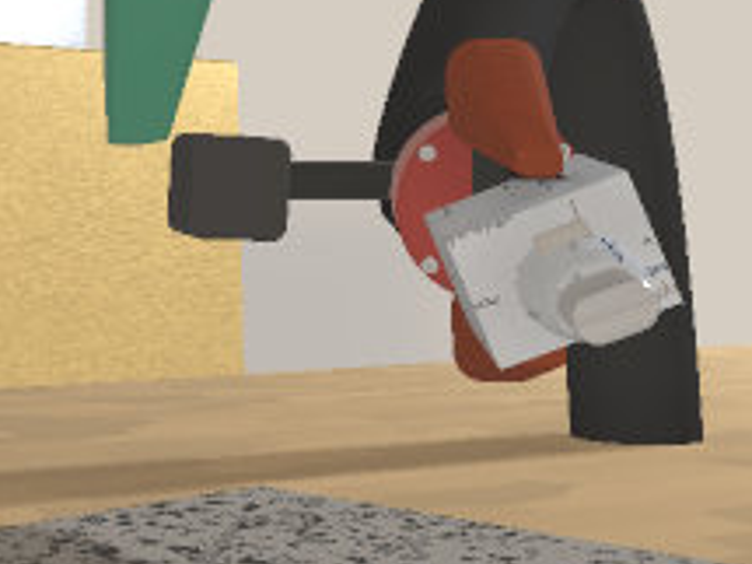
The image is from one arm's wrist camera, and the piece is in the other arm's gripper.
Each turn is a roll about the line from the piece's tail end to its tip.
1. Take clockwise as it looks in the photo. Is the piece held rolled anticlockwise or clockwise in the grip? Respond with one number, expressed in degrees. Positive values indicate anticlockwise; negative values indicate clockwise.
21
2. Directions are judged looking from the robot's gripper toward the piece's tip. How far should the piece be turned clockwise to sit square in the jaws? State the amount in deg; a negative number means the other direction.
-21
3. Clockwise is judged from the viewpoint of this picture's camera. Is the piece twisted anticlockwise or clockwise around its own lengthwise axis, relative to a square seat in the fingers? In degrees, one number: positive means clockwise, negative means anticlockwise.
-21
